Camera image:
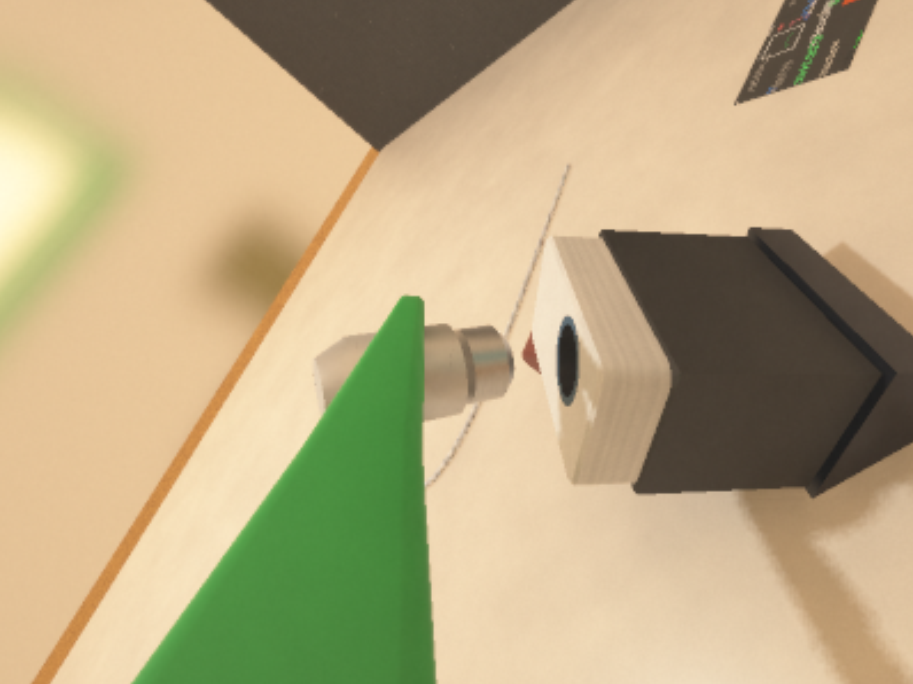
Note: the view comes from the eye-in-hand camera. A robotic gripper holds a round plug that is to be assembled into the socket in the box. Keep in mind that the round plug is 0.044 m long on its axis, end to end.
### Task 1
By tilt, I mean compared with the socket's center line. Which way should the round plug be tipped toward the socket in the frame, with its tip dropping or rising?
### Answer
dropping
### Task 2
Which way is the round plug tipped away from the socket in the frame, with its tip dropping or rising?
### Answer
rising
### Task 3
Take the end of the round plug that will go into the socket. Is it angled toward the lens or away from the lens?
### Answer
Away from the lens
